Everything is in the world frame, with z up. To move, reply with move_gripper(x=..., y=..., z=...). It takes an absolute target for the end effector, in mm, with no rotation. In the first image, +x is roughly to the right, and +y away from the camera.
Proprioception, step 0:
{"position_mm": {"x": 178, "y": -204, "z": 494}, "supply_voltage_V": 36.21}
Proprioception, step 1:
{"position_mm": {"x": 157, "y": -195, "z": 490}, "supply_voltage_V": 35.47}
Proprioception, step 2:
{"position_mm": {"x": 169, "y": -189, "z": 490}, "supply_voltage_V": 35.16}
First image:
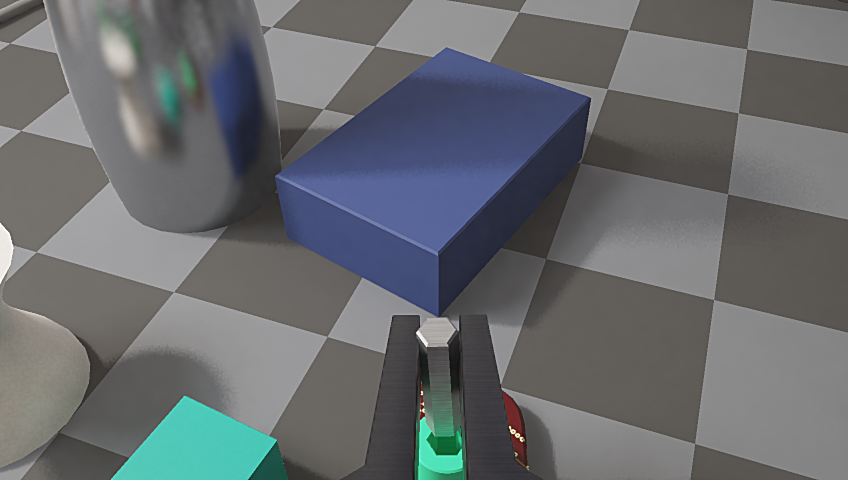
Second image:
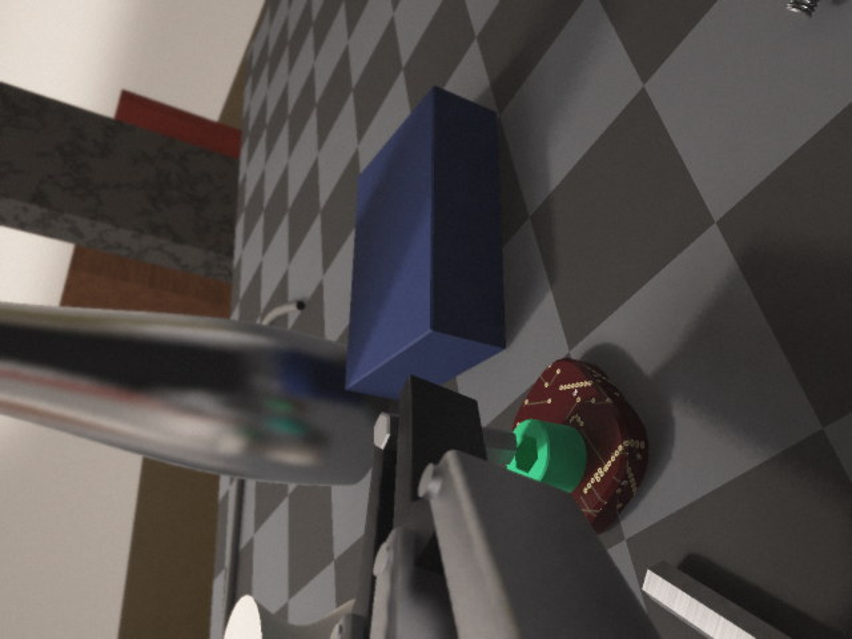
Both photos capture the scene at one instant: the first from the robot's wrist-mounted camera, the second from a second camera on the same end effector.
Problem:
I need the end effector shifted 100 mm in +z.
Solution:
move_gripper(x=169, y=-189, z=590)
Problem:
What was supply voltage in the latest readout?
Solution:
35.16 V
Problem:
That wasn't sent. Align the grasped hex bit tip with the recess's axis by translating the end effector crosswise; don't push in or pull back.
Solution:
move_gripper(x=170, y=-191, z=490)
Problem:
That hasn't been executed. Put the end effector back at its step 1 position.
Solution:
move_gripper(x=157, y=-195, z=490)
